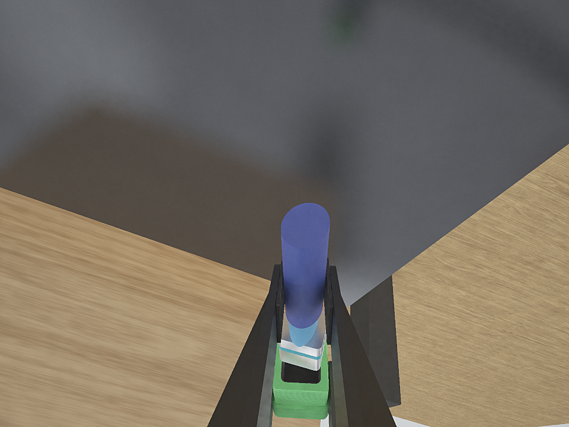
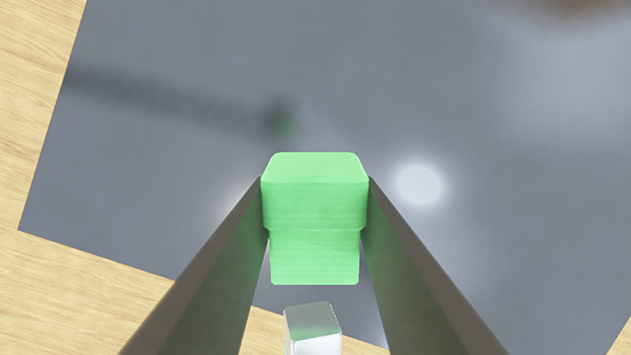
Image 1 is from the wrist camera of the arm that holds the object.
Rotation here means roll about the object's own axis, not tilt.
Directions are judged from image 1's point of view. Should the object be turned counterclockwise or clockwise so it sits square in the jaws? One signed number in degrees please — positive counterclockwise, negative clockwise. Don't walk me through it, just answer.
13
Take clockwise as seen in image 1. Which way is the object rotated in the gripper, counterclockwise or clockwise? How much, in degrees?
Clockwise, 13 degrees
